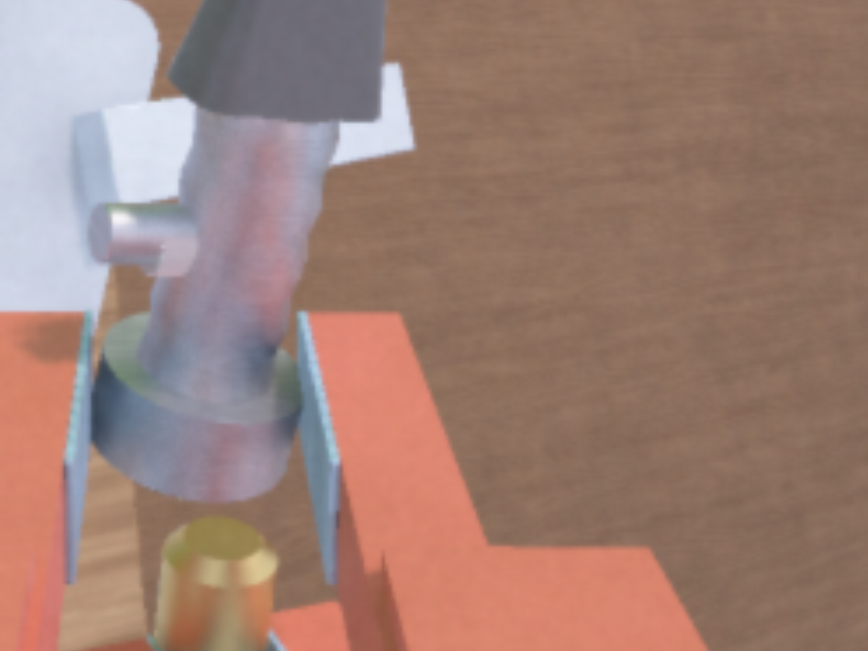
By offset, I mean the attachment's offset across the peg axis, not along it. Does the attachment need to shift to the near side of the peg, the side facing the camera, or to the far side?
far

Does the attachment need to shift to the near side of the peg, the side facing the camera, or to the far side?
far

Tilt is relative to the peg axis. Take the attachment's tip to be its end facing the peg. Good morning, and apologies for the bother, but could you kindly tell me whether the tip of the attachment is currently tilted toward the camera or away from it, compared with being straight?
Away

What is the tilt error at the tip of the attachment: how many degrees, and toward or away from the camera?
3° away from the camera

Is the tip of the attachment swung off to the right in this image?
No.

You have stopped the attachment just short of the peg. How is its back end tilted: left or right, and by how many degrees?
Right, 7°

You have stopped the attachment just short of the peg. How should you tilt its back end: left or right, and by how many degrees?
Left, 7°

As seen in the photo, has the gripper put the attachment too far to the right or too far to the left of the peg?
It has put it too far to the left.
